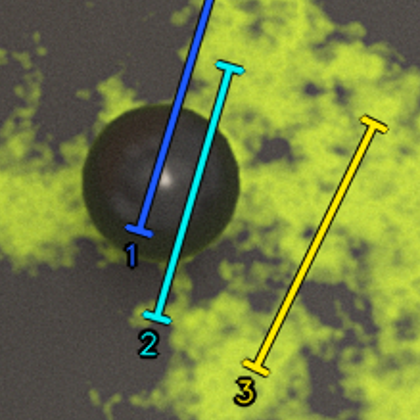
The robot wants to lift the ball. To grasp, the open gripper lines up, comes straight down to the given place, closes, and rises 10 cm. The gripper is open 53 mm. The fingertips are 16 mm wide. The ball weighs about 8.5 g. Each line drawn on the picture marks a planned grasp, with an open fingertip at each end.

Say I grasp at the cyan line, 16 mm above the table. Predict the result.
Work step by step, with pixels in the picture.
Open fingertips: (156, 317) and (229, 67)
Way in: clear.
The fingers overlap it by 14 mm from their tips.
Width at the pads: 29 mm
Once gripped, the pads press on it about 10° from head-on.
Weight: about 8.5 g
Center of mass: (160, 182), 7 mm horizontally from the middle of where it's gripped
The pads can hold that.
Answer: It's held firmly, and lifts cleanly.
